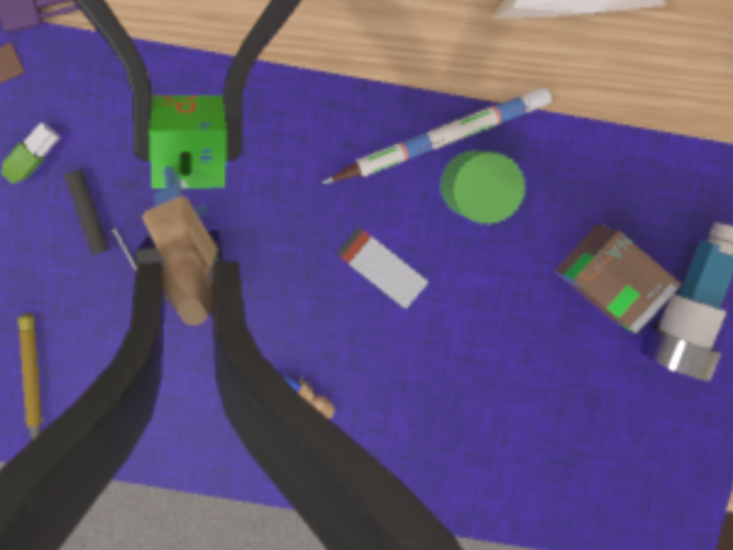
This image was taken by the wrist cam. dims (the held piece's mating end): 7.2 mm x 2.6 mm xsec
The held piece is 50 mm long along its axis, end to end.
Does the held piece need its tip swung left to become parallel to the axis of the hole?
no

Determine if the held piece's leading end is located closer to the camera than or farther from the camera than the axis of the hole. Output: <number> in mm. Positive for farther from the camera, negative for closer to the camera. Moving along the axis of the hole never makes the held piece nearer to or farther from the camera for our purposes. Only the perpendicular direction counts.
3.0

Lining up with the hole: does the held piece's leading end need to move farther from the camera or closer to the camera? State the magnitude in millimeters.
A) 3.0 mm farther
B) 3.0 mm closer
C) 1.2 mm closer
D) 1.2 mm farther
B

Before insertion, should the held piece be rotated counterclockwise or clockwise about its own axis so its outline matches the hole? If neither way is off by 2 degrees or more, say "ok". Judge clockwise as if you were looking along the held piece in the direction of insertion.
clockwise

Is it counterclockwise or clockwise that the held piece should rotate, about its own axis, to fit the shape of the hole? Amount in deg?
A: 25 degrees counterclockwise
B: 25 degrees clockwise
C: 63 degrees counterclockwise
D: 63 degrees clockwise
B

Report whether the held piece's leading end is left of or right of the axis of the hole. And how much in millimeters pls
left, 3.6 mm

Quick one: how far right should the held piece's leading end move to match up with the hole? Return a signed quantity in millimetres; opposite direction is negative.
3.6

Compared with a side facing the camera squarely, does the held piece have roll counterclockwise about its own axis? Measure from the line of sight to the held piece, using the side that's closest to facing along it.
yes

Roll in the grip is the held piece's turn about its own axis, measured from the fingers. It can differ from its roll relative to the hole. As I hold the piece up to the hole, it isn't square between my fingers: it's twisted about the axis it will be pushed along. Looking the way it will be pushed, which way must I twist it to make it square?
Clockwise

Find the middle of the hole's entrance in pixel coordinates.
[185, 163]

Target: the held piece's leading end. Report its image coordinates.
[172, 176]

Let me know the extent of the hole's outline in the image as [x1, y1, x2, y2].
[179, 151, 192, 176]

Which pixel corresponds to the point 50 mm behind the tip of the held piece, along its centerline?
[191, 310]

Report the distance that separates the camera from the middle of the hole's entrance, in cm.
15.2 cm

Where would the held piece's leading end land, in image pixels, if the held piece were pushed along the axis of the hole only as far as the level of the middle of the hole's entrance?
[172, 173]

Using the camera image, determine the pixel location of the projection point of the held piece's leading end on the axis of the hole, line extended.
[185, 166]
